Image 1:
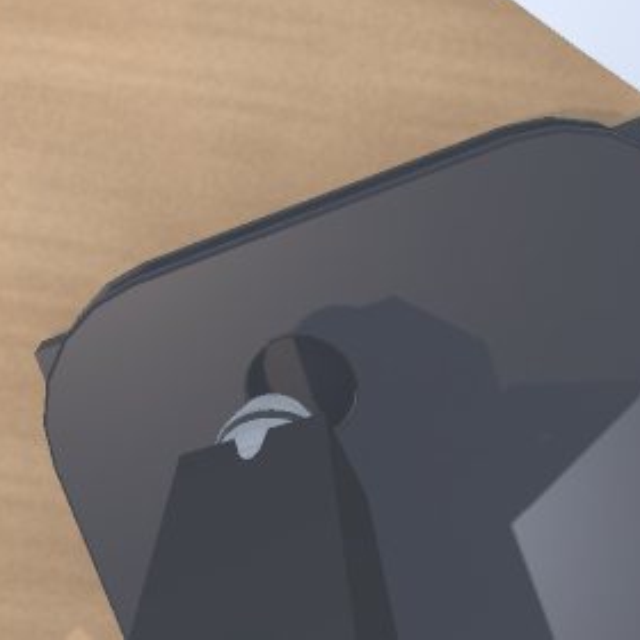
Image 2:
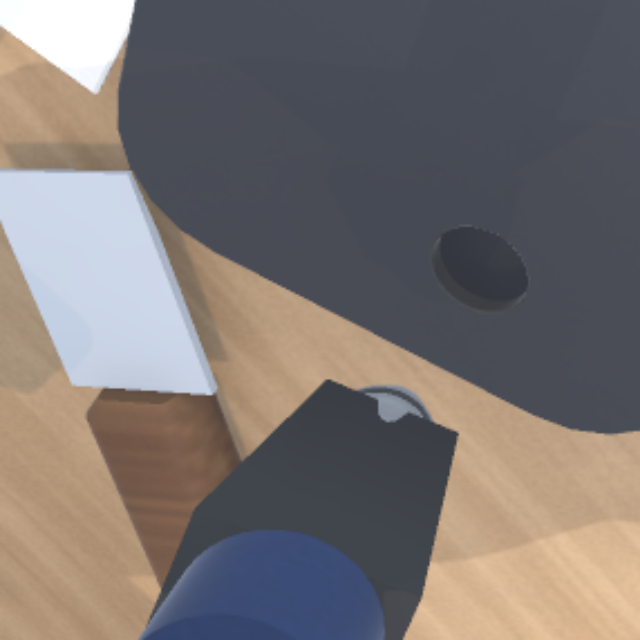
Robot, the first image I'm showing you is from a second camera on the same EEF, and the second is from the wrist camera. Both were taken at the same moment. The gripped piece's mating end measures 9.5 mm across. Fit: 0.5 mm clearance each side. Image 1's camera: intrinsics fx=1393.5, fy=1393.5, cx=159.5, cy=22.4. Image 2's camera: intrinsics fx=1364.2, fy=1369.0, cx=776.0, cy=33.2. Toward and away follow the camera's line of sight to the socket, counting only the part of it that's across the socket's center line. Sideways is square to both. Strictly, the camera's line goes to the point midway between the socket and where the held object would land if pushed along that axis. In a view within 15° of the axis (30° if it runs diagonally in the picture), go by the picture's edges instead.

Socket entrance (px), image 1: [301, 390]
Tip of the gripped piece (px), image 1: [274, 422]
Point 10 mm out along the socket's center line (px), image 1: [299, 428]
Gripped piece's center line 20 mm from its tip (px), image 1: [271, 614]
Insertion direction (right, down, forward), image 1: [0.12, -0.07, 0.99]
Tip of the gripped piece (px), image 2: [393, 414]
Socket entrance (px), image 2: [478, 271]
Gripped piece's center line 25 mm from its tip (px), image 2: [304, 577]
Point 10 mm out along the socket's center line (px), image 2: [434, 333]
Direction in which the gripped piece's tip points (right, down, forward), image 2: [-0.01, -0.21, 0.98]
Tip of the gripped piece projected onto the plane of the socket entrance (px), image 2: [474, 297]
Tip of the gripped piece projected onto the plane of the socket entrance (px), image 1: [281, 358]
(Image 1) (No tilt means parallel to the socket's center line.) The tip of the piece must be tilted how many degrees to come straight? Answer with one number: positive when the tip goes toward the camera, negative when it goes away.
-20°
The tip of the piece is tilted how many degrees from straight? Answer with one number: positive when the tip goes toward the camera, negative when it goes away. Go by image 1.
+20°
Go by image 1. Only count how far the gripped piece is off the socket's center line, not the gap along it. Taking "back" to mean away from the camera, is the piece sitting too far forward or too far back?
too far forward
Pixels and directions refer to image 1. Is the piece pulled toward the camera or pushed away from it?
pulled
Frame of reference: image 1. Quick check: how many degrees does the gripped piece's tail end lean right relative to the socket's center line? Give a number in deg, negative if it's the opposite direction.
3
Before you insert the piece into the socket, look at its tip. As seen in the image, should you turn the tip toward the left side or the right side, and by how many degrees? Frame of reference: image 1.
The right side, 3 degrees
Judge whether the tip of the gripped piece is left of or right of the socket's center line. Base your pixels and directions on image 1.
Left
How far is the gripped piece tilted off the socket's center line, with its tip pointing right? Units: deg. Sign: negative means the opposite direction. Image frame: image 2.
-3
